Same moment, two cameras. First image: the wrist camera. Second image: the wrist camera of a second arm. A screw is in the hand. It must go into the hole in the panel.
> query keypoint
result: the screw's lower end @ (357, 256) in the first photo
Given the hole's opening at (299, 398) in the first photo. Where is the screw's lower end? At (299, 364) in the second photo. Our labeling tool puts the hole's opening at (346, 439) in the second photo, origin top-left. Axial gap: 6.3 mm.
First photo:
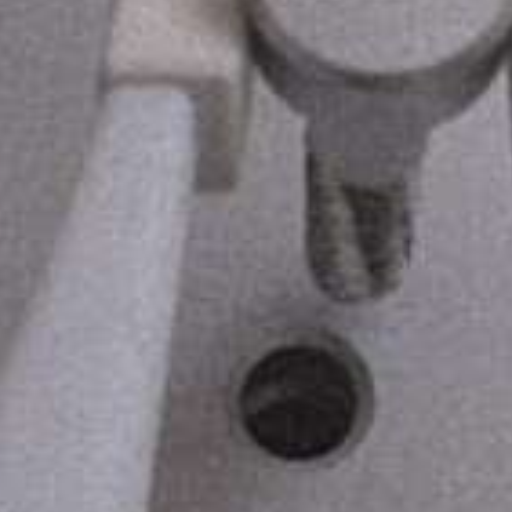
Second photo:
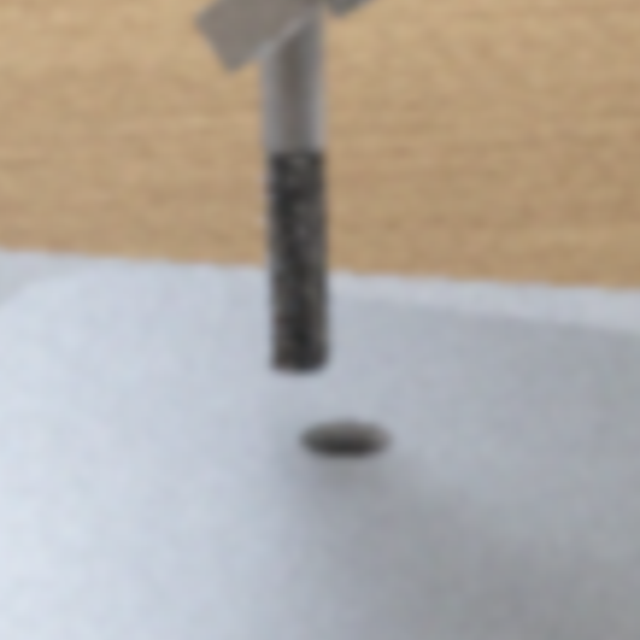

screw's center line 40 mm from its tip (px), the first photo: (374, 62)
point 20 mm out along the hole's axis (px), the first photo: (311, 330)
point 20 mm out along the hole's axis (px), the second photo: (346, 282)
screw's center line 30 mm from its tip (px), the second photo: (293, 130)
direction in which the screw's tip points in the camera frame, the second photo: [0.01, 0.97, 0.26]
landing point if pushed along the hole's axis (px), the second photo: (299, 412)
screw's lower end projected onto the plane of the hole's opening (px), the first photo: (352, 280)
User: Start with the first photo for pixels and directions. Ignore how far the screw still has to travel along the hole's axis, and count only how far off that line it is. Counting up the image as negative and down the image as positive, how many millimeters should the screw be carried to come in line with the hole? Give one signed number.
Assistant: +9 mm
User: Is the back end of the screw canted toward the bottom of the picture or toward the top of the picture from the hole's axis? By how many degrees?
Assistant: 0 degrees
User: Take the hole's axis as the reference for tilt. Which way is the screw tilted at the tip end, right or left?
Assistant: Right
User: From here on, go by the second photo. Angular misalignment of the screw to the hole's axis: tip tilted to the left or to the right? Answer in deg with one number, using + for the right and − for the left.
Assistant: 1
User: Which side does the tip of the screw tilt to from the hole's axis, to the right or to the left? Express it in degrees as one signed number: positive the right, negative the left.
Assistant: 1
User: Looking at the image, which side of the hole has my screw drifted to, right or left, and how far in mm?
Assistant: Left, 6 mm
